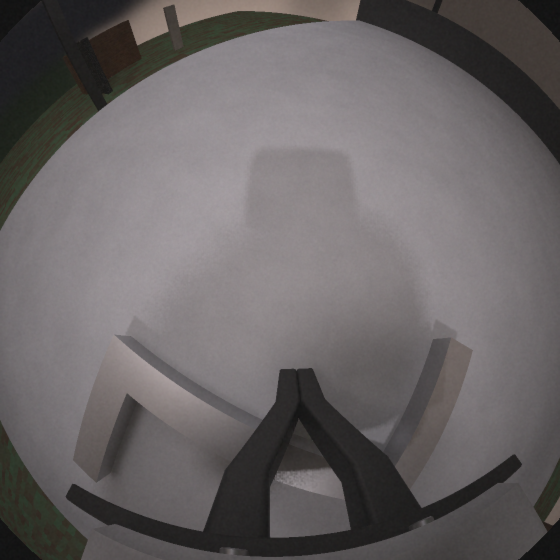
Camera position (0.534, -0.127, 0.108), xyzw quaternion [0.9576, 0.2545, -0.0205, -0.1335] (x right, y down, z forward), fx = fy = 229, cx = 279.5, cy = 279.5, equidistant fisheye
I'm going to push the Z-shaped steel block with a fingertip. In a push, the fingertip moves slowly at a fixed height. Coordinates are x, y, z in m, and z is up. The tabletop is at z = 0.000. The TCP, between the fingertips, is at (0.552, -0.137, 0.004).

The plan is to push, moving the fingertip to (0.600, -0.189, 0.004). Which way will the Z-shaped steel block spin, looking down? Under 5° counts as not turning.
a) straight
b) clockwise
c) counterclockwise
b

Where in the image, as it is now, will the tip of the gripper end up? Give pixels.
(325, 497)

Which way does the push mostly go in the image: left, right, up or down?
down

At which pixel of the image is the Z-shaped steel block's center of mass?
(259, 445)

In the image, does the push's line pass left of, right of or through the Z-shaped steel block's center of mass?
Right of it
